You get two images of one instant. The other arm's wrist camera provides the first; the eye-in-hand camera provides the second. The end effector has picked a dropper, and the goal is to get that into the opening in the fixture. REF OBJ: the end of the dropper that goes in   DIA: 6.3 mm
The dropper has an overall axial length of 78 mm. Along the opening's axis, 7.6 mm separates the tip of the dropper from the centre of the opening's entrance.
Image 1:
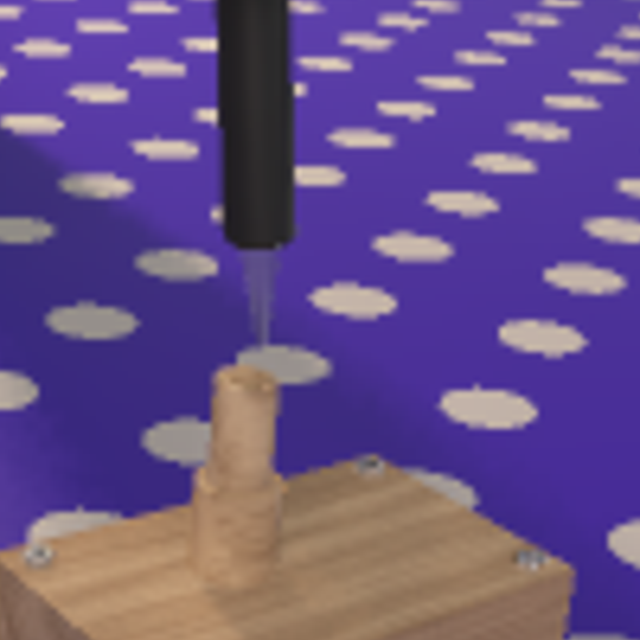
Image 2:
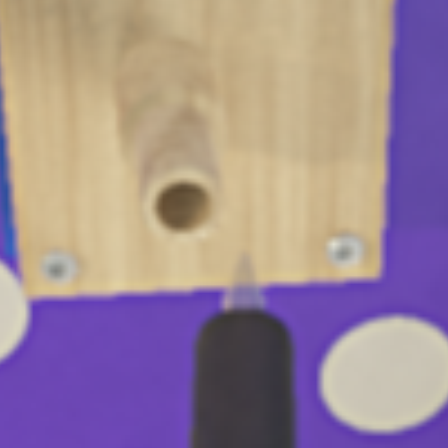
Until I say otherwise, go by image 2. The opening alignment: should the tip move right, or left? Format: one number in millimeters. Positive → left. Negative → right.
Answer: 6.0
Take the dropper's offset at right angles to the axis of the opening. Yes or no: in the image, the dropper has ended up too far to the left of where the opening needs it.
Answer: No
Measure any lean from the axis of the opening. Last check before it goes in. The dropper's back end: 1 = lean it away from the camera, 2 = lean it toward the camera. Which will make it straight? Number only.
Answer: 2
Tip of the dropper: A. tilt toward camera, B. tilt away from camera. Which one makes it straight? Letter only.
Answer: B
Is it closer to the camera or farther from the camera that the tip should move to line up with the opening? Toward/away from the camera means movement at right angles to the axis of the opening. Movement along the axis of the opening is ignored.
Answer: closer
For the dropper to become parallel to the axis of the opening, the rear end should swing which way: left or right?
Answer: right
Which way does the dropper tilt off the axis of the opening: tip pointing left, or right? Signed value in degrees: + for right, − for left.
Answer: 6
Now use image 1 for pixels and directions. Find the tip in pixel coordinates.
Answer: [262, 348]
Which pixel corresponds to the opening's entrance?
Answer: [246, 377]
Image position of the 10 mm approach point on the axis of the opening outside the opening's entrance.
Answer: [251, 317]
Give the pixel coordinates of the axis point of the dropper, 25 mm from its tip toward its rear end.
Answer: [258, 188]
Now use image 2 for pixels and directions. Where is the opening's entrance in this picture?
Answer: [183, 207]
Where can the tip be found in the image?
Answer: [244, 255]
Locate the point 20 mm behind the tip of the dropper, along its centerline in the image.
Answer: [243, 359]
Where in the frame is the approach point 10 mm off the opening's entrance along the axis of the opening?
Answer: [189, 250]
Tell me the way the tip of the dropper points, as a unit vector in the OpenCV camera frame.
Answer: [0.01, -0.60, 0.80]
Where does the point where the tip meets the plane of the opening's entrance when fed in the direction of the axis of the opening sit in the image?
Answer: [237, 222]
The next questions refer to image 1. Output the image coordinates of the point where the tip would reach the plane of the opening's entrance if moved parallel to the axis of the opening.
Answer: [258, 395]
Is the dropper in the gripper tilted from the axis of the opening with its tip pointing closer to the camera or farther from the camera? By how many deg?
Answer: 3 degrees closer
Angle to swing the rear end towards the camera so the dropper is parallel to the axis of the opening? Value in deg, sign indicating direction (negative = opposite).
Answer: 3
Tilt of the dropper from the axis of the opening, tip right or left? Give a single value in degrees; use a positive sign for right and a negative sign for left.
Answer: 6
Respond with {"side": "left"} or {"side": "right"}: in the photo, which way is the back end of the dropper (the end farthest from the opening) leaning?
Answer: {"side": "left"}
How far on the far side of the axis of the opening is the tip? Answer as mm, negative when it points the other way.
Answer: -6.6
